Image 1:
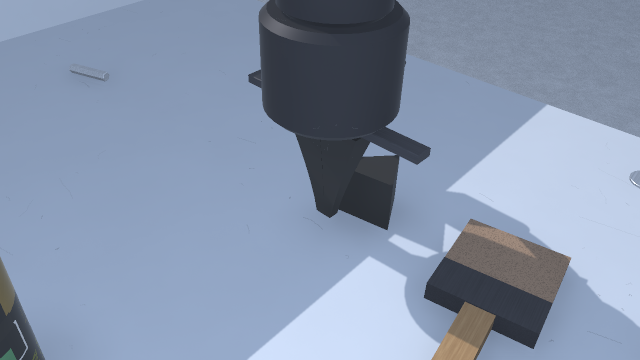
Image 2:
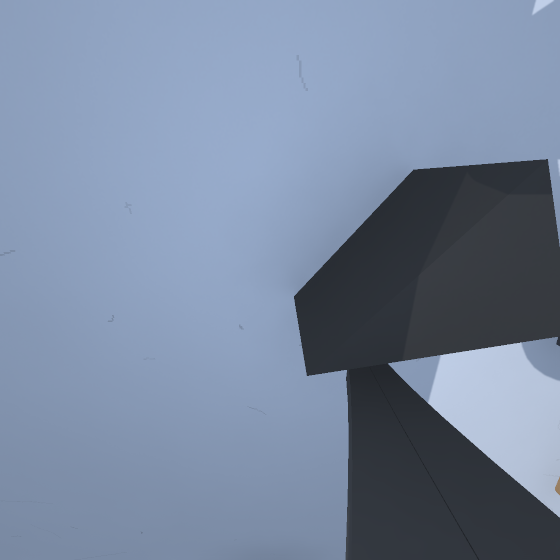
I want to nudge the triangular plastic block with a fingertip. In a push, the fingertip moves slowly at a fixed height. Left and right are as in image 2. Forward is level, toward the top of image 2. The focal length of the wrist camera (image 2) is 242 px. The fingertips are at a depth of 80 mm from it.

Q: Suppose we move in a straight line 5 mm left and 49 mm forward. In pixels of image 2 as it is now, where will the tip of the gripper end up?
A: [368, 216]

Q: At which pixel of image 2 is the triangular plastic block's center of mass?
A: [412, 269]

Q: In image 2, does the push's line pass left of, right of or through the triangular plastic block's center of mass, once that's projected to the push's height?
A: Left of it

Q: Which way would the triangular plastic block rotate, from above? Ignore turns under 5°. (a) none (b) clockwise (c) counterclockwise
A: b
